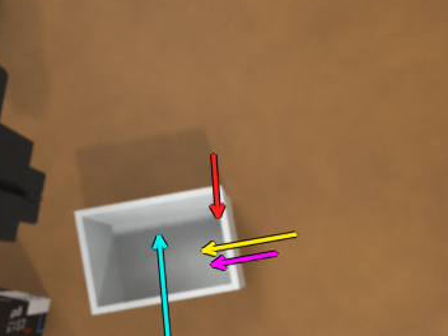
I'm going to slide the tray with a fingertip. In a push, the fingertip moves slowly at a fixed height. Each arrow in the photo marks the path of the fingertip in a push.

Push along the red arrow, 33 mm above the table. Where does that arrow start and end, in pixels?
From [213, 155] to [218, 216]

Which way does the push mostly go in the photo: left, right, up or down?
down

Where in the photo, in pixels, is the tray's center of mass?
[168, 252]

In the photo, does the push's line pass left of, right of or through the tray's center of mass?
Right of it

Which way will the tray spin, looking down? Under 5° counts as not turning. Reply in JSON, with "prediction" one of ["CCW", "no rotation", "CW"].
{"prediction": "CW"}
